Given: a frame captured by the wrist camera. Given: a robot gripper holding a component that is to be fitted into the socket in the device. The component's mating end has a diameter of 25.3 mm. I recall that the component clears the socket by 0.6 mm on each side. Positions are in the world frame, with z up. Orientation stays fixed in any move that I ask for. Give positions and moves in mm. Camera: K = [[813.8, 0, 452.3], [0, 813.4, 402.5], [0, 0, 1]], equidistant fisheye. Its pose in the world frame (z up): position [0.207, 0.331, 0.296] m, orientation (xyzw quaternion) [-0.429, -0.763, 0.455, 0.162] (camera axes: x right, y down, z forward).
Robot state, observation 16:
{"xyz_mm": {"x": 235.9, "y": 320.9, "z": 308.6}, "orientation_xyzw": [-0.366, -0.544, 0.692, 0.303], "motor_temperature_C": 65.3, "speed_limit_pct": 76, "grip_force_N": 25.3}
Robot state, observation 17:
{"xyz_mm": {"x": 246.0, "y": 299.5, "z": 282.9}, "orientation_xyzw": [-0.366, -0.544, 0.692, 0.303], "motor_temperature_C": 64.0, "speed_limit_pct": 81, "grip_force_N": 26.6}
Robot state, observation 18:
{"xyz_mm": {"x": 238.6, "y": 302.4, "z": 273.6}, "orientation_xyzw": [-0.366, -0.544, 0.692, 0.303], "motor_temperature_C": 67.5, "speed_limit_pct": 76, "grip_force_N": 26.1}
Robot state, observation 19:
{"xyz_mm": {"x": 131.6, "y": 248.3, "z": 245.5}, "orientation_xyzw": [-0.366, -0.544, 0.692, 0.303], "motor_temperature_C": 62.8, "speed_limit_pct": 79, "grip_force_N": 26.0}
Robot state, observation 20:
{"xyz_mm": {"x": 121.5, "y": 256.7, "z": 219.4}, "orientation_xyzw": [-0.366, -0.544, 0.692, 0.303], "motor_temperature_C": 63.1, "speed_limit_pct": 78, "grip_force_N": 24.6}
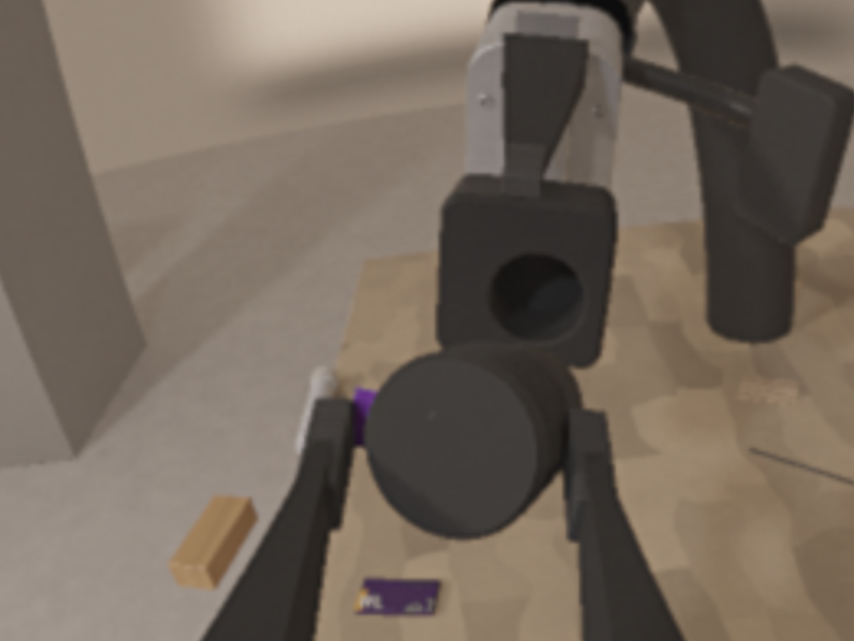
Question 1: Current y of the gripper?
256.7 mm

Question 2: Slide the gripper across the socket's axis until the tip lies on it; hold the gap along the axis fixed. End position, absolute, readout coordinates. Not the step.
{"x": 122.6, "y": 255.1, "z": 216.6}

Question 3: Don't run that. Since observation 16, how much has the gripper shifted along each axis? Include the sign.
{"x": -114.4, "y": -64.2, "z": -89.2}

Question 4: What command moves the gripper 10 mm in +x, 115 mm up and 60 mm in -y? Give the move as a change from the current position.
{"x": 10.0, "y": -60.0, "z": 115.0}
